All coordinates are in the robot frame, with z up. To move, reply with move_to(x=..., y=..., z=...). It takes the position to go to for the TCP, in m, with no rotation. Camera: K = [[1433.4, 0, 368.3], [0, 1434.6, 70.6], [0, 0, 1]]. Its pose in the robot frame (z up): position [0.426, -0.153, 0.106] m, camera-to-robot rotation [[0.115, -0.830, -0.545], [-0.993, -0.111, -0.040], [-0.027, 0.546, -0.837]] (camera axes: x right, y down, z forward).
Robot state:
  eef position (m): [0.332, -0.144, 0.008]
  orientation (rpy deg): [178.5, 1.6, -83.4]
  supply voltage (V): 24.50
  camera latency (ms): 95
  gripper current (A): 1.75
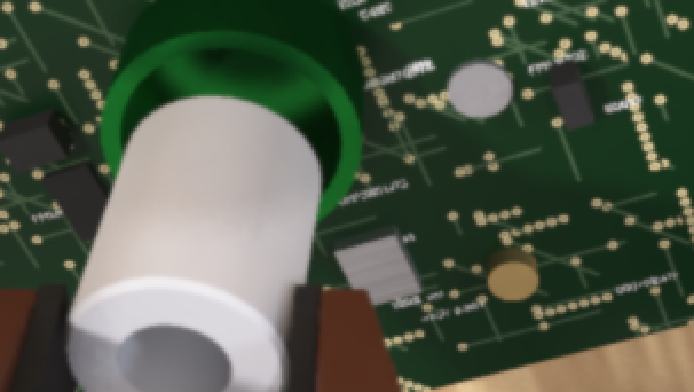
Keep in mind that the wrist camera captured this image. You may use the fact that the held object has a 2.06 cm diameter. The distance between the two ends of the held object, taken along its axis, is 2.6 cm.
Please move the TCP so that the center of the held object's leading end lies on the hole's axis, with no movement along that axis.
move_to(x=0.332, y=-0.144, z=0.008)

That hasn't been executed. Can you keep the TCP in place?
move_to(x=0.332, y=-0.144, z=0.008)
